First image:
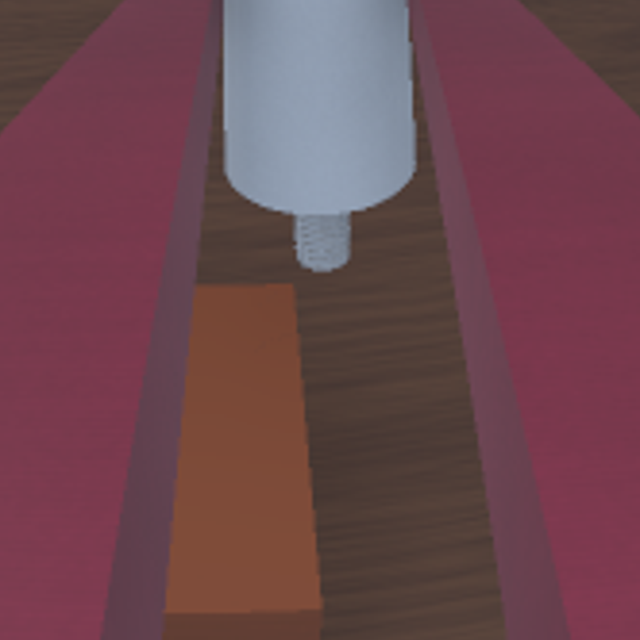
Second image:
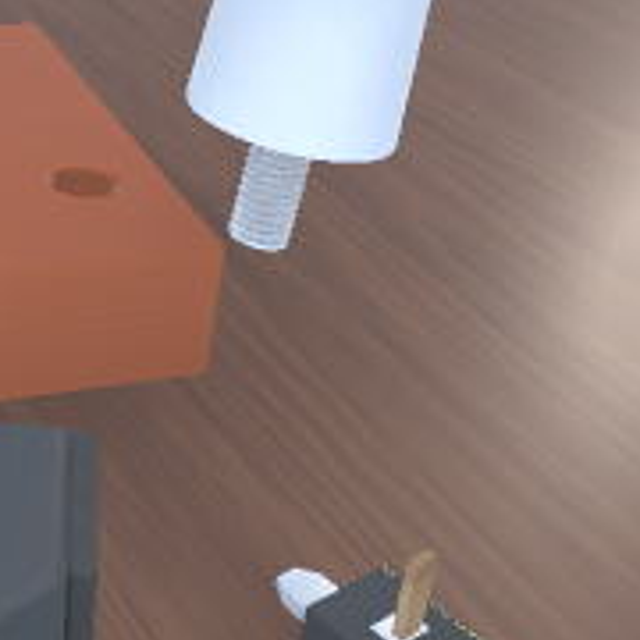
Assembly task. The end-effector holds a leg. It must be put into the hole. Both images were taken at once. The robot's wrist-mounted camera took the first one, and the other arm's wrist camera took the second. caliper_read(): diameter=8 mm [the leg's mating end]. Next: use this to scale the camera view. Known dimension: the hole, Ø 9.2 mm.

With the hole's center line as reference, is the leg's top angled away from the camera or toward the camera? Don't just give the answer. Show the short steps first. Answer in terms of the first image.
Bottom at (323, 255)
30 mm back along its center line: (317, 76)
If it were straight, that would be at (329, 93)
The difference has a component of 18.8 px away from the camera
At about 4.57 px/mm, that's 18.8 / 4.57 = 4.1 mm
Its top leans asin(4.1 / 30) = 8° that way, so its bottom points toward the camera
=> Away
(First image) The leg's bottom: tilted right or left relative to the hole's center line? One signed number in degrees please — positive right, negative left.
2
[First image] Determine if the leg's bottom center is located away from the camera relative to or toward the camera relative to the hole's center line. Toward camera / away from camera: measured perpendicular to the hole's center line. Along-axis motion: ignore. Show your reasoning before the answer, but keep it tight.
The first image: bottom at (323, 255), hole at (146, 347)
The second image: bottom at (257, 237), hole at (83, 179)
Let g be the gap along the axis, d the offset away from the first image's camera, and s the offset to the right in the first image
s ≈ 25.4 mm
In the first image it looks 10.8 mm out along the axis: 0.65 g + 0.75 d - 0.09 s = 10.8
In the second image it looks 22.8 mm across the axis (right is positive): 0.92 d + 0.39 s = 22.8
Solving: g = 4.0 mm, d = 14.0 mm
=> Away
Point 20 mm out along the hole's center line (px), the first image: (135, 247)
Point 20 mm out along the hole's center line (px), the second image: (96, 48)
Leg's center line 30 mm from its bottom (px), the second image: (317, 16)
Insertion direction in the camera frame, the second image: [-0.06, 0.90, 0.43]
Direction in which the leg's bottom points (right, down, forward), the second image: [-0.18, 0.92, 0.35]
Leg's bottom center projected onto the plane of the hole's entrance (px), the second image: (253, 262)
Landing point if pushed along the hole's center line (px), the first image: (322, 272)
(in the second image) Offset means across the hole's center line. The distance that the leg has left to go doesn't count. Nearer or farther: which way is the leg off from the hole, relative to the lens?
Nearer
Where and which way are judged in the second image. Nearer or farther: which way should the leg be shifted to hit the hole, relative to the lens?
Farther
